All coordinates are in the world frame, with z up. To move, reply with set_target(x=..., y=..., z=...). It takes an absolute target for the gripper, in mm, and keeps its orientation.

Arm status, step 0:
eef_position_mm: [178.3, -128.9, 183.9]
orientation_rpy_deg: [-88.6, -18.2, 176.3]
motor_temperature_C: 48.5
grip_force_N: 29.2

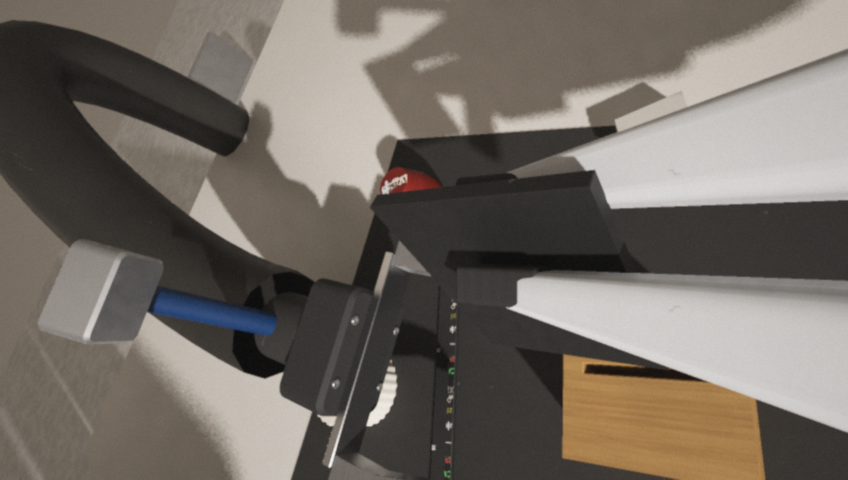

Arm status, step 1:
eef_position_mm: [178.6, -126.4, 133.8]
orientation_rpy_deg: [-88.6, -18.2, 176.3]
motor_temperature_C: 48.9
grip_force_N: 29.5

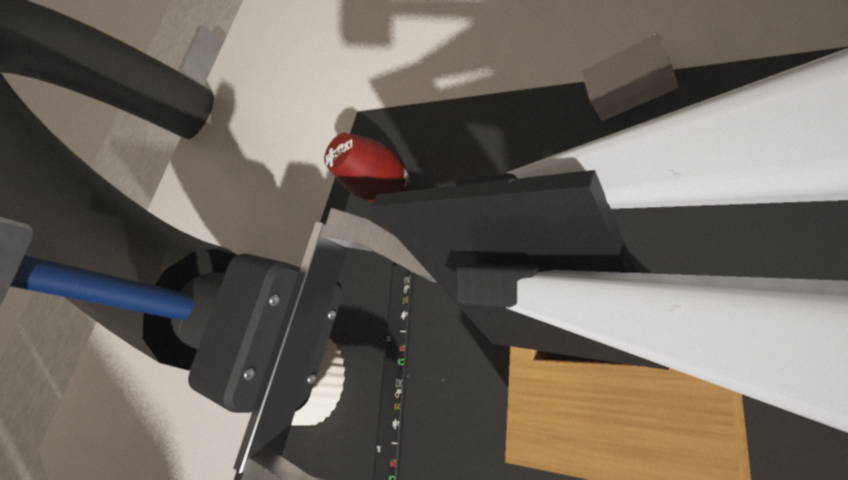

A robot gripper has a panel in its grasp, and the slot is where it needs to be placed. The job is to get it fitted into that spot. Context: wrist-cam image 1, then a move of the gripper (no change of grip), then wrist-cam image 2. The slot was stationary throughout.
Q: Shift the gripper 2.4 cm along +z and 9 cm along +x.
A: set_target(x=268.6, y=-126.4, z=157.8)
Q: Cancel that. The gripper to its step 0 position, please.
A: set_target(x=178.3, y=-128.9, z=183.9)
